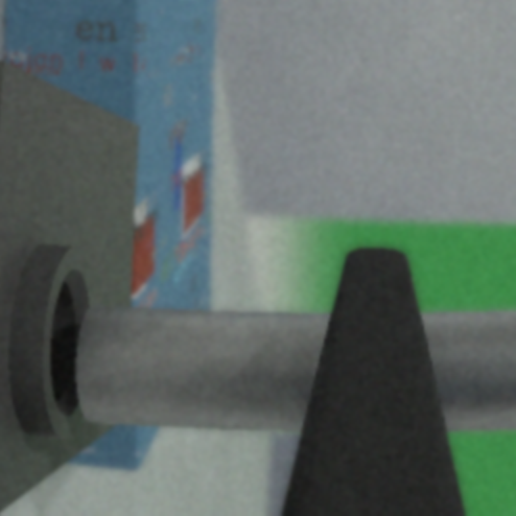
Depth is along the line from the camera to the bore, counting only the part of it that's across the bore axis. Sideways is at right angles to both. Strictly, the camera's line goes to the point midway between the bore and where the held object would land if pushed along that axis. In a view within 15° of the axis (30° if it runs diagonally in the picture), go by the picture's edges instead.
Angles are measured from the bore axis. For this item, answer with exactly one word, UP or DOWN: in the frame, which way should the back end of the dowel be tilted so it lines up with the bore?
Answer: DOWN
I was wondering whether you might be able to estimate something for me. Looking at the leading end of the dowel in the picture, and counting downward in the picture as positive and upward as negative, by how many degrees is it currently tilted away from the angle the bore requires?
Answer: +2°
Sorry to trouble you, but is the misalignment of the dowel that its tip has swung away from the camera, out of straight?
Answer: Yes
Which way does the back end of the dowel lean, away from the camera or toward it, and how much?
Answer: Toward the camera, 2 degrees.
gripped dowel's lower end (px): [93, 363]
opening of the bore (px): [71, 342]
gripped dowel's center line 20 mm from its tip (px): [263, 371]
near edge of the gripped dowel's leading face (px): [76, 362]
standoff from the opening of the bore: 2.2 mm
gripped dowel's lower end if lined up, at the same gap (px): [89, 344]
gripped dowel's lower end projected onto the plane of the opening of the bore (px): [75, 361]
